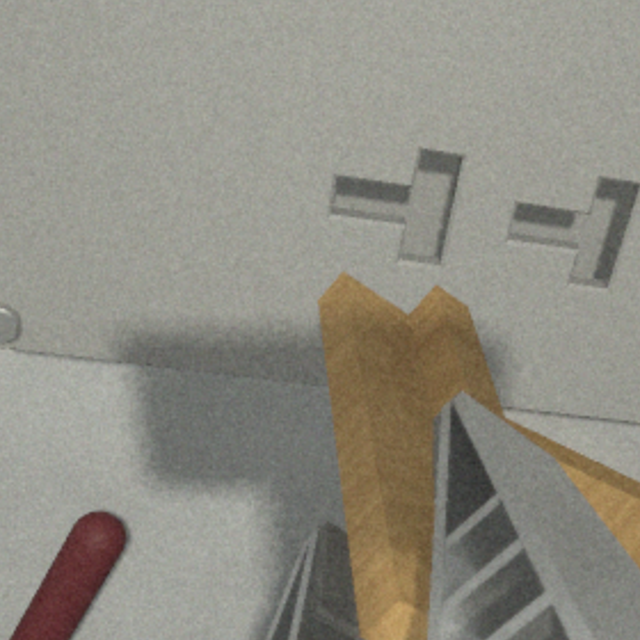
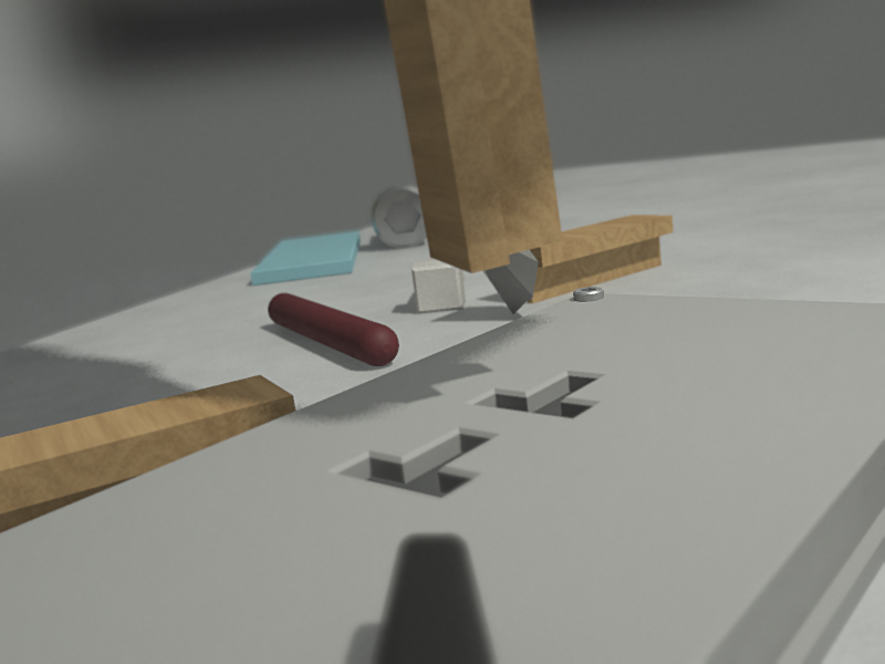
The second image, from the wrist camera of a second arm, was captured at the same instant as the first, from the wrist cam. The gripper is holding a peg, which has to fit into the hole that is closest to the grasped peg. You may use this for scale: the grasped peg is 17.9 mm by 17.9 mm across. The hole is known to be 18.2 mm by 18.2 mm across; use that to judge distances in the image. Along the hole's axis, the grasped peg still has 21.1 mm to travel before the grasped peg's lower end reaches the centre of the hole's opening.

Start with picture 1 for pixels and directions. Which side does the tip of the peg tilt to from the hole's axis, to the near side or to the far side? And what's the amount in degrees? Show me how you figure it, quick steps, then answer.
Tip at (380,318)
30 mm back along its center line: (407,447)
If it were straight, that would be at (389,444)
The difference has a component of 4.6 px to the far side
At about 6.65 px/mm, that's 4.6 / 6.65 = 0.7 mm
Its rear end leans asin(0.7 / 30) = 1° that way, so its tip points to the near side
=> 1° to the near side
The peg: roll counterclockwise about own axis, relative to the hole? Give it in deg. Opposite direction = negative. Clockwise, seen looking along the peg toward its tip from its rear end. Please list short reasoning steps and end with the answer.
Across its tip, its midline runs from (341,361) to (420,273)
Matched to the hole, that would run from (370,371) to (390,262)
So it's rolled about 30° clockwise
=> -30
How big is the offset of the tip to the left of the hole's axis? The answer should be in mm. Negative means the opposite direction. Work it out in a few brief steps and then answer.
Tip at (380,318), hole at (393,205)
Gap along the axis ≈ 21.1 mm
Pushed straight in, it lands at (375,250)
Its miss has a component of 21.9 px left
Scale that way ≈ 6.46 px/mm
Offset = 21.9 / 6.46 = 3.4 mm
=> 3.4
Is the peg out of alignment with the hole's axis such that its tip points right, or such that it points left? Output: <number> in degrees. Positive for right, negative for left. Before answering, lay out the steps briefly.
Tip at (380,318)
30 mm back along its center line: (407,447)
If it were straight, that would be at (389,444)
The difference has a component of 17.1 px right
At about 8.3 px/mm, that's 17.1 / 8.3 = 2.1 mm
Its rear end leans asin(2.1 / 30) = 4° that way, so its tip points left
=> -4
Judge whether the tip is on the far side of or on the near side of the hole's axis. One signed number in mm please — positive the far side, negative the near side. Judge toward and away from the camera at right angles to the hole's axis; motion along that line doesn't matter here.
7.2
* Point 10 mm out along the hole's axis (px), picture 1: (396,235)
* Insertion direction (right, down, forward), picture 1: [-0.08, -0.60, 0.79]
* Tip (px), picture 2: (503,251)
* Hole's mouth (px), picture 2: (552,390)
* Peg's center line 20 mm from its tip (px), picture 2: (482,120)
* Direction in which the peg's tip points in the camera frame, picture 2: [0.17, 0.95, 0.28]
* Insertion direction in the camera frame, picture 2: [0.12, 0.97, 0.23]
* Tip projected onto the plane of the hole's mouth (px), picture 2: (517,382)
